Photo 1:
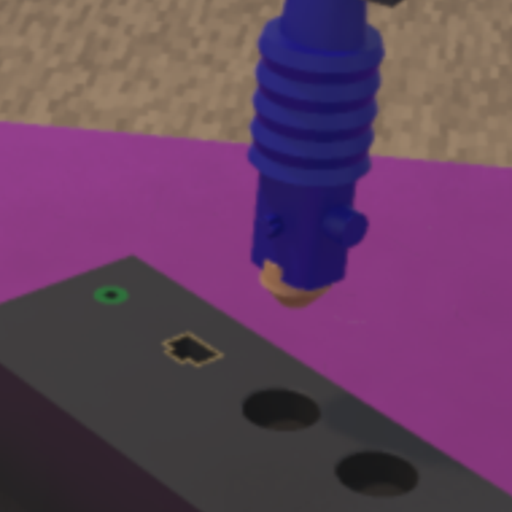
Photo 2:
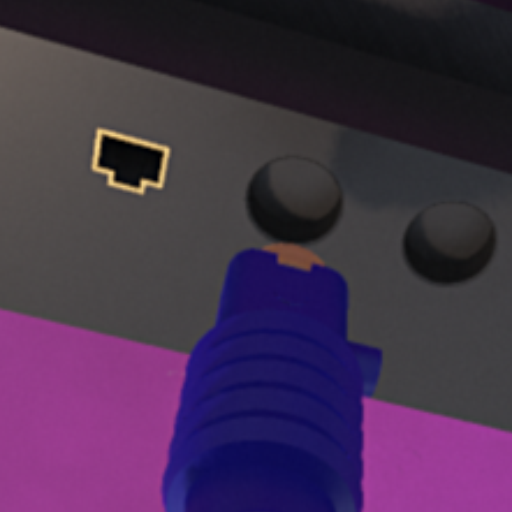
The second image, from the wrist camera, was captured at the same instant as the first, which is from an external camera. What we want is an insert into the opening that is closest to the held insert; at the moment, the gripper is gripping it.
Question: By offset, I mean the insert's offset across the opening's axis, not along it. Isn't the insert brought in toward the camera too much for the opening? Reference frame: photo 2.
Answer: Yes
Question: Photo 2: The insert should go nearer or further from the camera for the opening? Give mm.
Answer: Further, 2 mm.
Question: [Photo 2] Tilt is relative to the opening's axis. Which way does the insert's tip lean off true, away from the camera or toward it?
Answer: Away
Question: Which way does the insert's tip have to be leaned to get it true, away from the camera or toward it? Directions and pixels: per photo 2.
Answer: Toward
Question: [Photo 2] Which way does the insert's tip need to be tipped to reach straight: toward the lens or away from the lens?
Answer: Toward the lens, by 2°.
